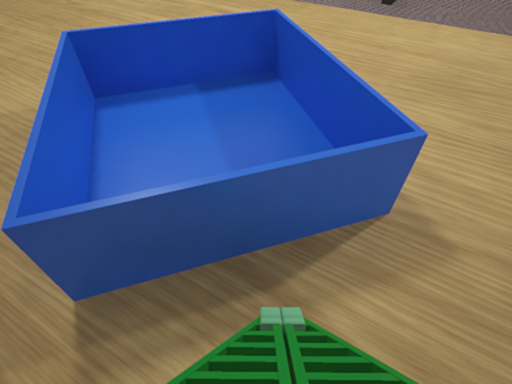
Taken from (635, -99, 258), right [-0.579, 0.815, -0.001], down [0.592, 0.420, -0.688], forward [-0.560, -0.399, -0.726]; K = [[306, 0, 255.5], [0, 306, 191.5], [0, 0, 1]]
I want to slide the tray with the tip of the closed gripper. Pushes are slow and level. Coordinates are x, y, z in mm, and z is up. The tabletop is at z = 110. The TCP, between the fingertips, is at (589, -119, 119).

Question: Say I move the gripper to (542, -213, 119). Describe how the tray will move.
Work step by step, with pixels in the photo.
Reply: The push goes from (280, 327) to (196, 179).
In the photo, it goes mostly up.
The center of mass is at (207, 123). Projected to the push's height, it's at (209, 135).
The push's line passes left of the center of mass.
Pushing up, left of the center of mass, turns it clockwise.
Answer: It slides, and turns clockwise by about 10° (seen from above).
